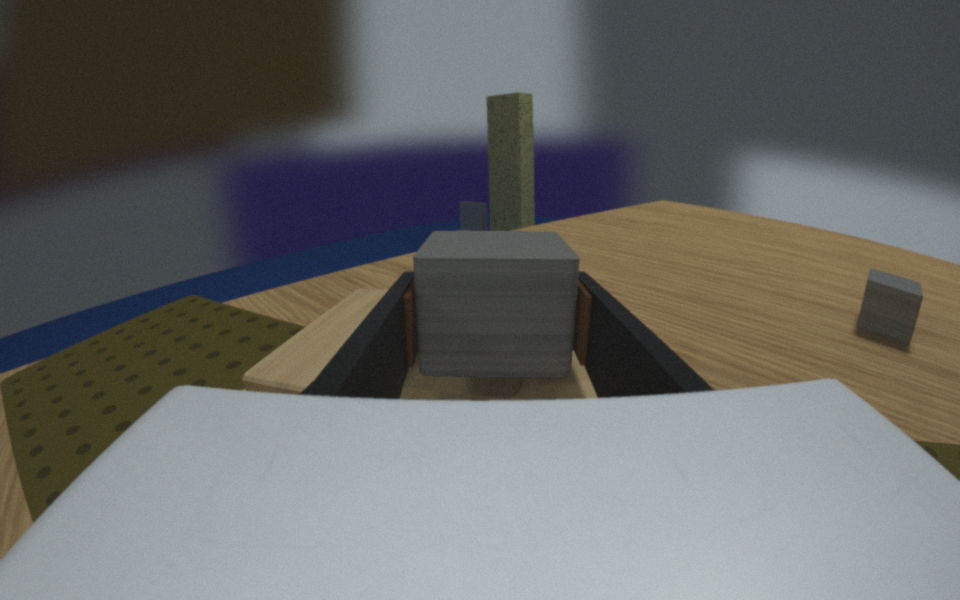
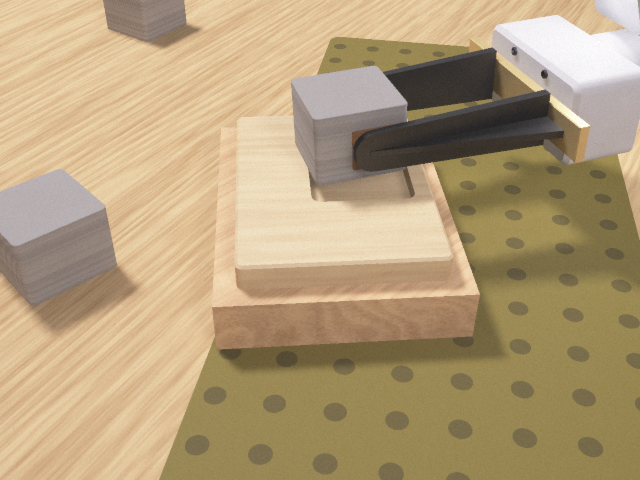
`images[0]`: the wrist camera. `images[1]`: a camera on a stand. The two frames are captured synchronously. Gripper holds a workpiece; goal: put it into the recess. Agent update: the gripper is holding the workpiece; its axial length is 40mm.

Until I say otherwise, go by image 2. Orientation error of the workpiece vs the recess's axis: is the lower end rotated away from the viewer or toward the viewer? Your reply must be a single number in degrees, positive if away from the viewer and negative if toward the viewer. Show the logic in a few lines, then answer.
Lower end at (348, 155)
30 mm back along its center line: (347, 108)
If it were straight, that would be at (350, 108)
The difference has a component of 0.4 px away from the viewer
At about 0.88 px/mm, that's 0.4 / 0.88 = 0.5 mm
Its rear end leans asin(0.5 / 30) = 1° that way, so its lower end points toward the viewer
Final answer: -1
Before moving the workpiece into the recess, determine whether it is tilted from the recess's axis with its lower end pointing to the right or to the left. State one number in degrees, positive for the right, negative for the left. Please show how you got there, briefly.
Lower end at (348, 155)
30 mm back along its center line: (347, 108)
If it were straight, that would be at (350, 108)
The difference has a component of 2.8 px to the left
At about 1.83 px/mm, that's 2.8 / 1.83 = 1.5 mm
Its rear end leans asin(1.5 / 30) = 3° that way, so its lower end points to the right
Final answer: 3
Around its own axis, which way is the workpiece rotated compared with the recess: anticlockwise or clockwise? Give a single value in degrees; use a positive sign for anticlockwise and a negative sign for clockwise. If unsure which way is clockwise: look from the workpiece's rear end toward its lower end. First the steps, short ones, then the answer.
Across its lower end, its midline runs from (305, 163) to (391, 147)
Matched to the recess, that would run from (303, 158) to (393, 151)
So it's rolled about 11° anticlockwise
Final answer: 11
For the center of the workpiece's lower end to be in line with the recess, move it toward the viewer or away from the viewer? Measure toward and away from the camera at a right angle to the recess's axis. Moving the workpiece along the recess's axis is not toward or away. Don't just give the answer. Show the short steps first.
Image 2: lower end at (348, 155), recess at (358, 171)
Image 1: lower end at (494, 345), recess at (456, 352)
Let g be the gap along the axis, d the offset away from image 2's camera, and s the offset to the right in image 2
s ≈ -5.8 mm
In image 2 it looks 9.1 mm out along the axis: 0.84 g + 0.54 d = 9.1
In image 1 it looks 14.6 mm across the axis (right is positive): 0.91 d - 0.42 s = 14.6
Solving: g = 2.2 mm, d = 13.4 mm
Final answer: Toward
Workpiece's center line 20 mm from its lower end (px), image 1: (495, 296)
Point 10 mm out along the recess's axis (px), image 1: (455, 329)
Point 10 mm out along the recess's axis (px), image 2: (359, 156)
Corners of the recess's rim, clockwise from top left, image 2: (305, 147), (400, 144), (416, 198), (312, 202)
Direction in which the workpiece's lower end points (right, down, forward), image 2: [0.04, 0.80, 0.60]
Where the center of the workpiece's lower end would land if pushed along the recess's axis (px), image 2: (348, 158)
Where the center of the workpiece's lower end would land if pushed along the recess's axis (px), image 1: (494, 350)
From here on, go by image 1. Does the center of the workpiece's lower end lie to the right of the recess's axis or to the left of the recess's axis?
Right
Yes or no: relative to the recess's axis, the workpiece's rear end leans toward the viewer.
No
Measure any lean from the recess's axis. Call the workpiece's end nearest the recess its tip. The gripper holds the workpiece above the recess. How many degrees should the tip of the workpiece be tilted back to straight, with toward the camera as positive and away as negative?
-2°
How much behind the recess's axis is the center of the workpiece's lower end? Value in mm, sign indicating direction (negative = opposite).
0.4
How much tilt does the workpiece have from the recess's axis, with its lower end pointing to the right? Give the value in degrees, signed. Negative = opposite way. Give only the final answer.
-2
